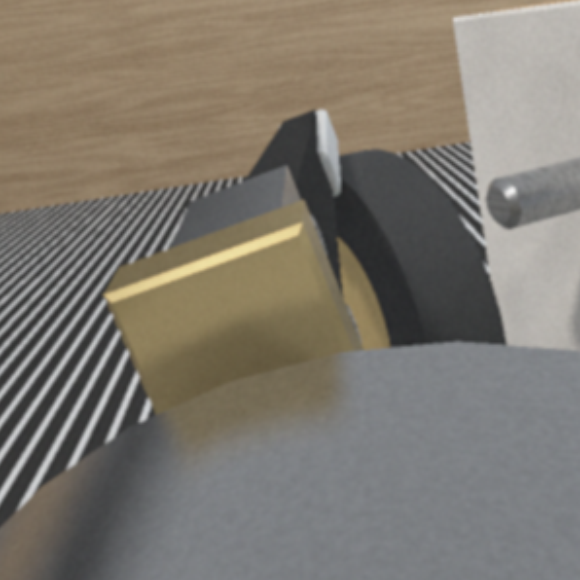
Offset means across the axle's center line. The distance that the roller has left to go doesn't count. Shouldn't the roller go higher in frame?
Yes
